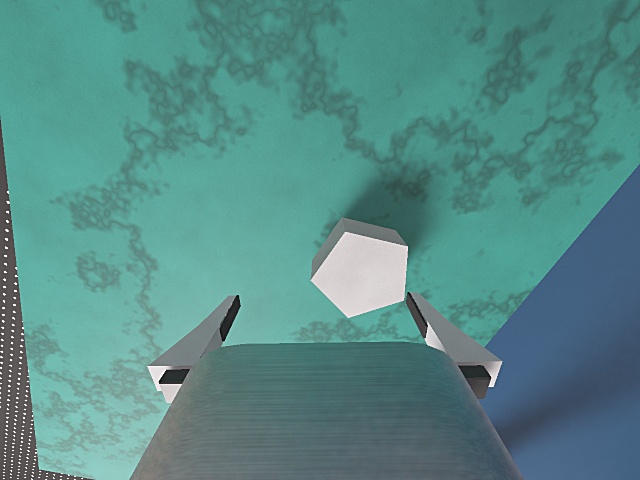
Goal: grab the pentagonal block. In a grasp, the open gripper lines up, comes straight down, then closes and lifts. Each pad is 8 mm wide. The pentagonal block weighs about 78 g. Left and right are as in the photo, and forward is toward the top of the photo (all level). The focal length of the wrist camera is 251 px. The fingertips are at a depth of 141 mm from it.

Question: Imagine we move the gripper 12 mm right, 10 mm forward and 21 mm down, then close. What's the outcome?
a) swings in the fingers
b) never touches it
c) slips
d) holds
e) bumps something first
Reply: b
